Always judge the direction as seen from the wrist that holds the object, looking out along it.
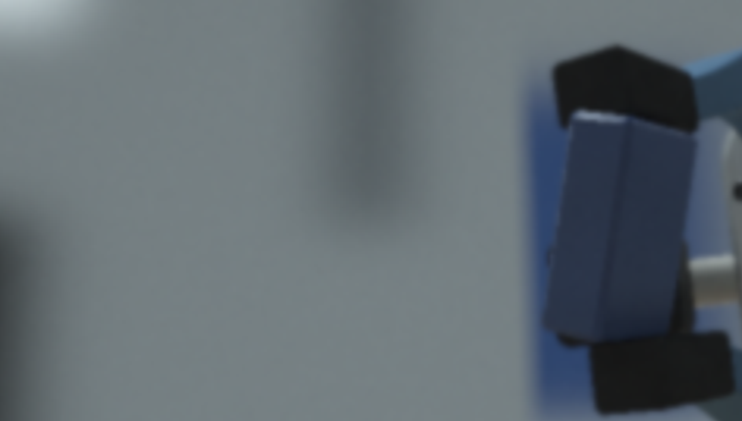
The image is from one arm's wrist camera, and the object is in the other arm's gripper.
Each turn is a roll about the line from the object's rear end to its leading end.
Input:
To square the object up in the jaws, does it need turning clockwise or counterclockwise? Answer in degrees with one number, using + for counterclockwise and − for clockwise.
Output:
-19
